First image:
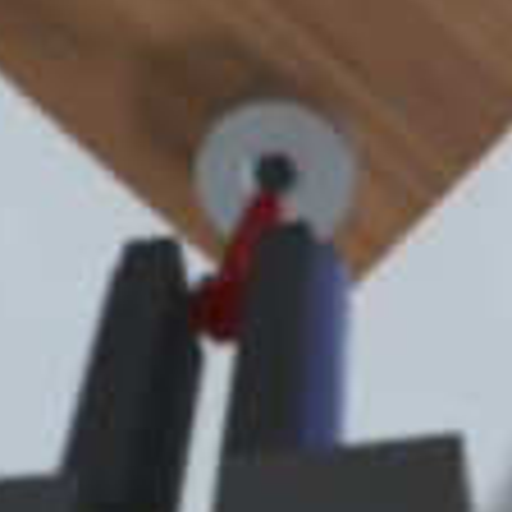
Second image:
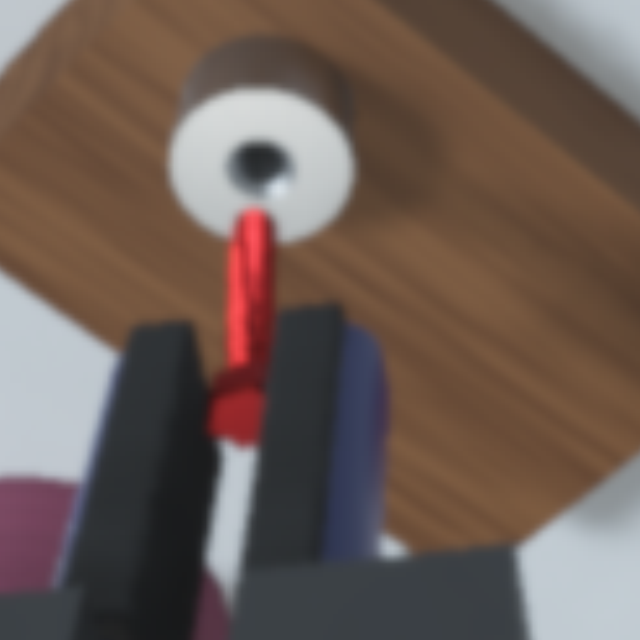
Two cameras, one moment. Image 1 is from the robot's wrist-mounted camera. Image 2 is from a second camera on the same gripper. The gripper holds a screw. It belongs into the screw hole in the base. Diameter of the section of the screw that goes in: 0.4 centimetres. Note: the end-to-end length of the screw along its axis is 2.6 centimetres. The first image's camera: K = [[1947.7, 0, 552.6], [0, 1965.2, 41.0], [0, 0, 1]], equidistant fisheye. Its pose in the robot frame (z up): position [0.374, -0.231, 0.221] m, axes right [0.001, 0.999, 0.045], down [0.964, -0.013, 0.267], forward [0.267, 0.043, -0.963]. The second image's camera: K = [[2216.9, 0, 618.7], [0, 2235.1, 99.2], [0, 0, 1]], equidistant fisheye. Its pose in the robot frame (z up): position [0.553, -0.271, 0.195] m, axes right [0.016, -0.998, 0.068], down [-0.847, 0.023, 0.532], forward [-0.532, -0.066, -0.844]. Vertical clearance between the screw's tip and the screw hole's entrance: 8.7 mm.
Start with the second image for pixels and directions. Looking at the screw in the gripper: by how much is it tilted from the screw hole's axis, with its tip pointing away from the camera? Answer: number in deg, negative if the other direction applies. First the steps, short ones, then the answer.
If it were straight, the screw would be seen about 36° from end-on
It's seen about 35° from end-on
Its tail end leans 36 - 35 = 1° towards the camera, so its tip points away from the camera
So: 1
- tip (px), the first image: [264, 208]
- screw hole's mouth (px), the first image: [273, 178]
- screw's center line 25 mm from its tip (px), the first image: [226, 308]
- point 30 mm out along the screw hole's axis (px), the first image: [243, 289]
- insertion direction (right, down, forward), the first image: [-0.04, -0.27, 0.96]
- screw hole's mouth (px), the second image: [260, 168]
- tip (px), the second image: [255, 224]
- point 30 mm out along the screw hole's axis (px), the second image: [236, 381]
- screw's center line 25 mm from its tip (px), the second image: [248, 409]
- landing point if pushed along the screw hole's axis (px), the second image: [261, 168]
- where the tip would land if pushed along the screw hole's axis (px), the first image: [272, 178]
